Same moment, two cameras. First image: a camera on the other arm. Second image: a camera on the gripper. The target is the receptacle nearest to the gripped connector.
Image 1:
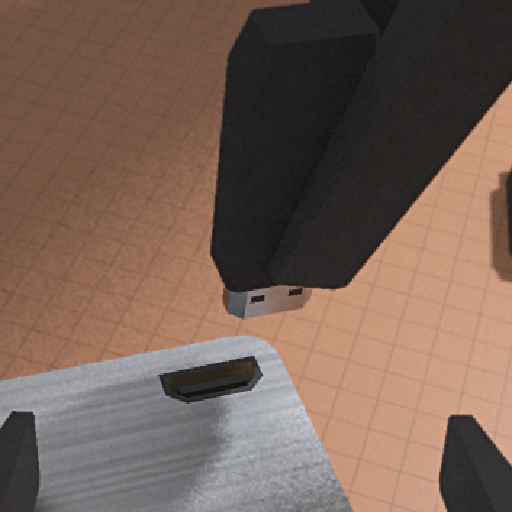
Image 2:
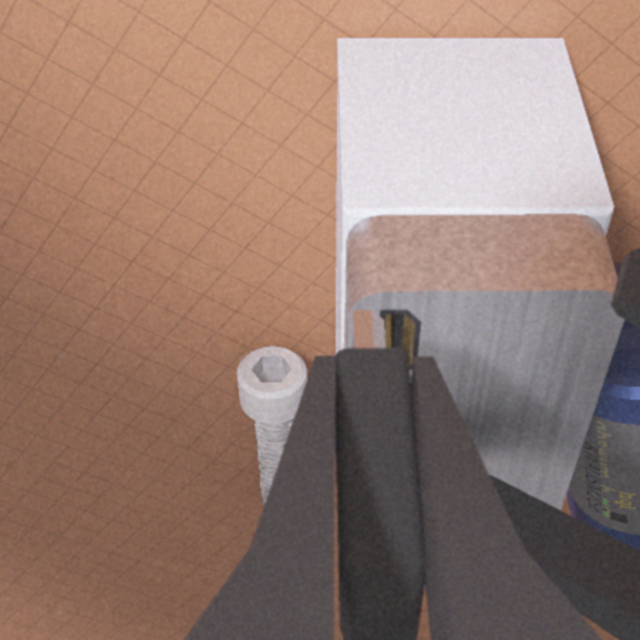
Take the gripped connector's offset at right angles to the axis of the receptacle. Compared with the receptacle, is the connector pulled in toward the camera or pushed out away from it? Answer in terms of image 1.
Pushed out
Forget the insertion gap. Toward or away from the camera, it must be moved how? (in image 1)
Toward the camera
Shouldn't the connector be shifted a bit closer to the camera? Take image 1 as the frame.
Yes
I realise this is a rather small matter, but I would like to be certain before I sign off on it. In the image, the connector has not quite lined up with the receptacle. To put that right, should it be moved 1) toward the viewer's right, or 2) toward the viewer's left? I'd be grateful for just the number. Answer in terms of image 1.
2
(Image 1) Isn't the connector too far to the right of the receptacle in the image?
Yes
